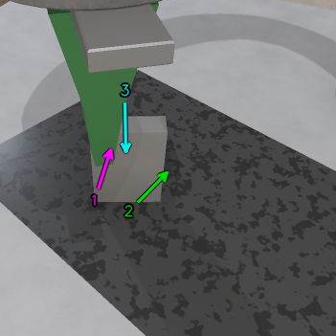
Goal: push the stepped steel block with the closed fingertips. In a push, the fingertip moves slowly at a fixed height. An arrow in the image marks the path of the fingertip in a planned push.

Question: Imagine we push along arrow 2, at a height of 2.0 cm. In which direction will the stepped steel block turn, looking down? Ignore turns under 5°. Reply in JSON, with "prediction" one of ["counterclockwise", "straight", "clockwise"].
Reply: {"prediction": "counterclockwise"}
